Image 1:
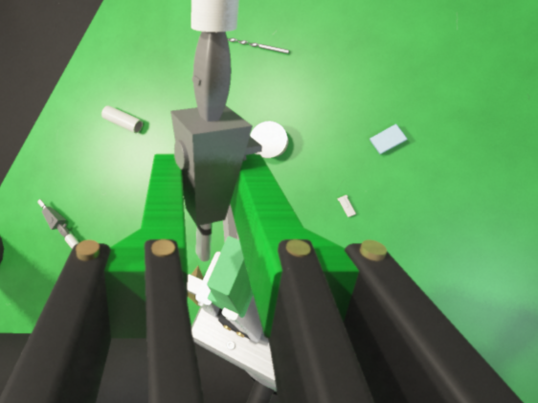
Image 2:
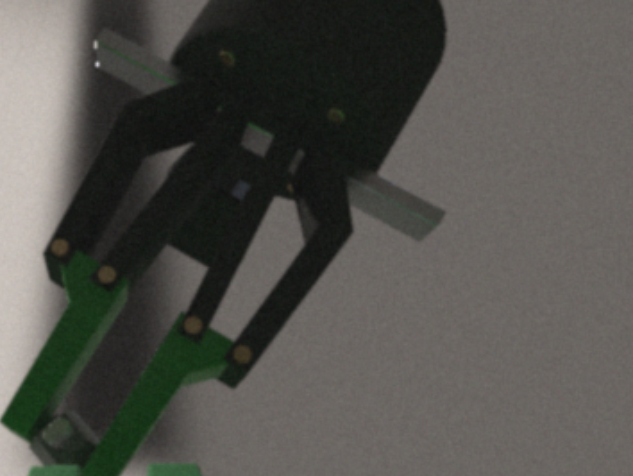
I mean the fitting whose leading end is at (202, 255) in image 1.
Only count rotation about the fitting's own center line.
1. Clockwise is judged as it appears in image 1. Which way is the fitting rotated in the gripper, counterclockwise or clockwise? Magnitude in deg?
18° counterclockwise
